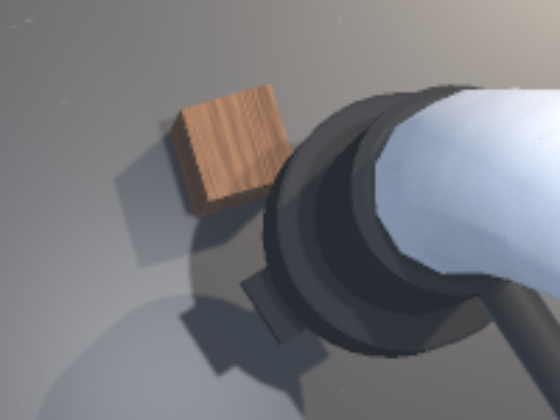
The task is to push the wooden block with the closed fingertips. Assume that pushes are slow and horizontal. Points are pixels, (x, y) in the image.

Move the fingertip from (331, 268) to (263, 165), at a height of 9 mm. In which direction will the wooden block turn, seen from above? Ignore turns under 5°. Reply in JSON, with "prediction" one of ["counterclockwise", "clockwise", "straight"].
{"prediction": "counterclockwise"}
